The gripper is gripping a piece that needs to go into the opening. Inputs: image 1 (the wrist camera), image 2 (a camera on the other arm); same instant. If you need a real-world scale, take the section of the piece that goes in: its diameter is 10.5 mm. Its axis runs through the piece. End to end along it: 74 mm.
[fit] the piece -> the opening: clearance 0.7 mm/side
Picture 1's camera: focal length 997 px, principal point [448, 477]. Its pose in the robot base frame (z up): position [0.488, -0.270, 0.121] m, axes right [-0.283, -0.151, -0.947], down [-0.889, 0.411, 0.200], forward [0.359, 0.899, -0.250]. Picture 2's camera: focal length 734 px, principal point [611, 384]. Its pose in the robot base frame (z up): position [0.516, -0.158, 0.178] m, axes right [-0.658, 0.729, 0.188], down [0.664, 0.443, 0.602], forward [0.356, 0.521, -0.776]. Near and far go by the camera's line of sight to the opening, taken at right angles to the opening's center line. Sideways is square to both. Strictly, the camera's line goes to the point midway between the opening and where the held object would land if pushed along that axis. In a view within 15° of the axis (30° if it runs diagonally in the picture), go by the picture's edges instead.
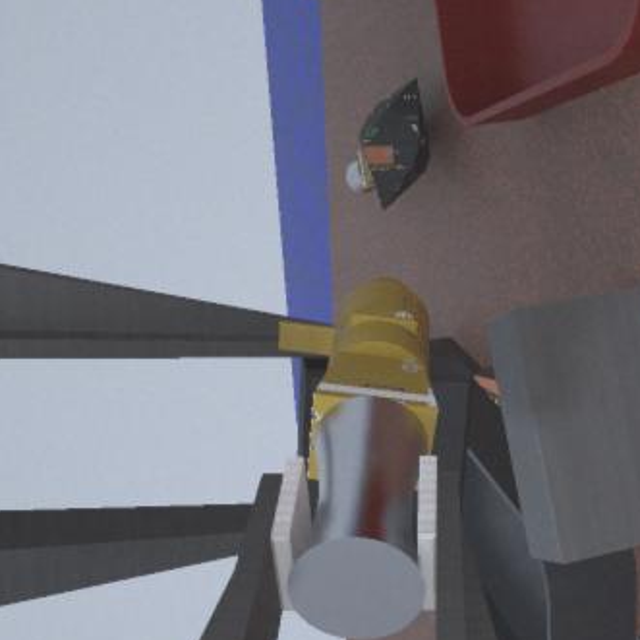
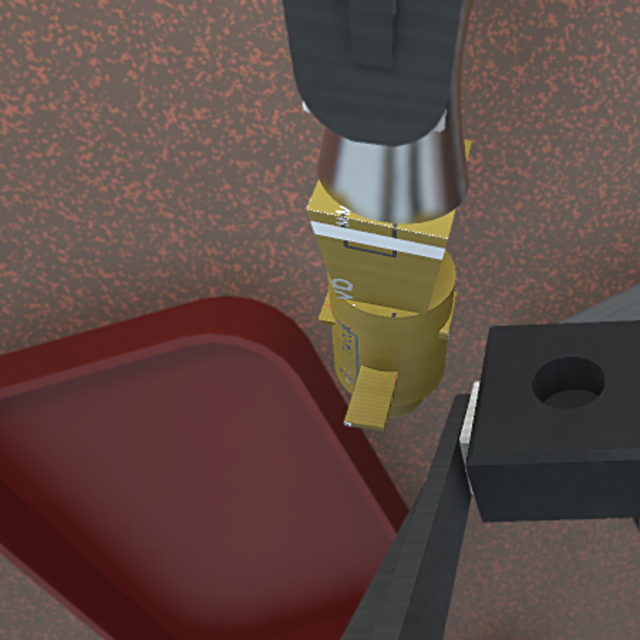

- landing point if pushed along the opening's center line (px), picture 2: [393, 399]
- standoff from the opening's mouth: 2 mm
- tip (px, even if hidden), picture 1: [385, 303]

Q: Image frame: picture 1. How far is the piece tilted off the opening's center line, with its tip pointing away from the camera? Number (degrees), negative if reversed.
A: -10

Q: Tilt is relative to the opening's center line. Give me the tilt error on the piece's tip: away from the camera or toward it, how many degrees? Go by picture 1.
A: Toward the camera, 10°
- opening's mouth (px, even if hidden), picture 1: [386, 451]
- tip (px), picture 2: [390, 391]
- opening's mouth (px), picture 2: [568, 382]
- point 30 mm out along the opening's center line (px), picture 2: [548, 222]
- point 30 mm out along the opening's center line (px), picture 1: [411, 510]
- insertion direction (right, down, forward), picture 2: [0.05, 0.71, 0.71]

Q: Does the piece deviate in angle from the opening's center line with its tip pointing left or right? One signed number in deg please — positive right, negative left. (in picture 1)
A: 17

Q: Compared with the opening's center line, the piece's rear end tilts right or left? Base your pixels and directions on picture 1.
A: left
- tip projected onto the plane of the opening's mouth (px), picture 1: [383, 301]

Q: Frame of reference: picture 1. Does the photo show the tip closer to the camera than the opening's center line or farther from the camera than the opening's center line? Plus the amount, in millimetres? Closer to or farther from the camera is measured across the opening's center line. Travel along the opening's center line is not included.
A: 25 mm closer

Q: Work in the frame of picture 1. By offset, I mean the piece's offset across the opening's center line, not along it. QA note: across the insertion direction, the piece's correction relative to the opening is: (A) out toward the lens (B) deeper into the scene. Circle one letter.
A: B
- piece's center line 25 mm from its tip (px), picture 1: [378, 375]
